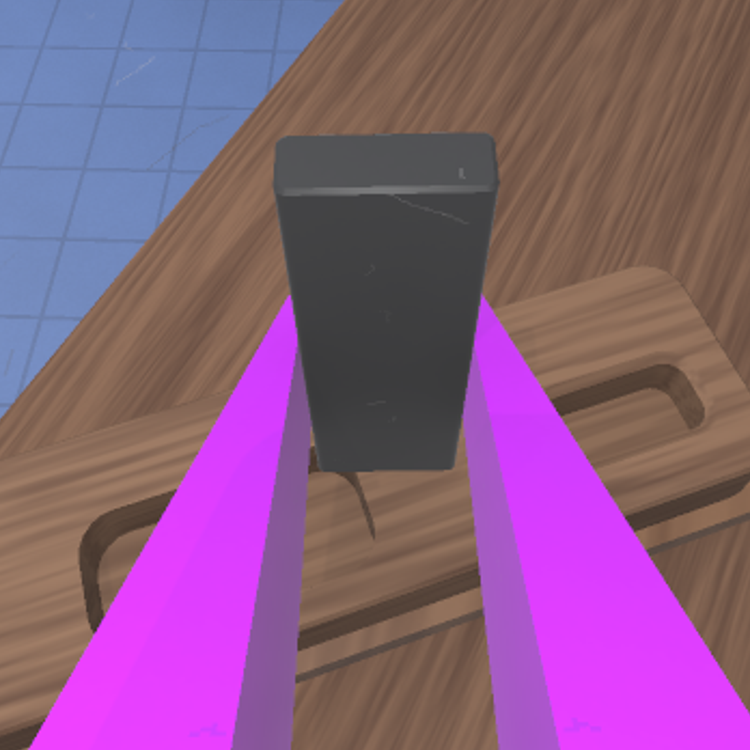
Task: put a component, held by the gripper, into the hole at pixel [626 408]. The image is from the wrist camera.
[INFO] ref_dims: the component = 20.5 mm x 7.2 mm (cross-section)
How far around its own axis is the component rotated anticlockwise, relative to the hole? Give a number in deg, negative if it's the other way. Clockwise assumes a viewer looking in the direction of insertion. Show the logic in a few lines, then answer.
Across its tip, its midline runs from (321, 450) to (450, 448)
Matched to the hole, that would run from (324, 469) to (446, 430)
So it's rolled about 18° clockwise
=> -18
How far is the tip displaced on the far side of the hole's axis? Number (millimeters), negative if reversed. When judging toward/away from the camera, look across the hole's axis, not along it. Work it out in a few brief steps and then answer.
Tip at (386, 449), hole at (626, 408)
Gap along the axis ≈ 6.5 mm
Pushed straight in, it lands at (386, 466)
Its miss has a component of 120.4 px nearer to the camera
Scale that way ≈ 5.74 px/mm
Offset = 120.4 / 5.74 = 21.0 mm
=> -21.0
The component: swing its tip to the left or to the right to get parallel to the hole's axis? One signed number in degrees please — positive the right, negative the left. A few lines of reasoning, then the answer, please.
Tip at (386, 449)
50 mm back along its center line: (385, 262)
If it were straight, that would be at (382, 263)
The difference has a component of 2.4 px to the right
At about 9.27 px/mm, that's 2.4 / 9.27 = 0.3 mm
Its top leans asin(0.3 / 50) = 0° that way
=> 0
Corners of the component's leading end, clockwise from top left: (322, 431), (449, 429), (452, 468), (321, 470)
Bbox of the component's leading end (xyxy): [321, 429, 452, 470]
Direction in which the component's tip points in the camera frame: [0.02, 0.56, 0.83]
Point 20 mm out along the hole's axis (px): (655, 348)
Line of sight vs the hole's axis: 29°
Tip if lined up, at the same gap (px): (635, 390)
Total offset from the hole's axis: 40.2 mm
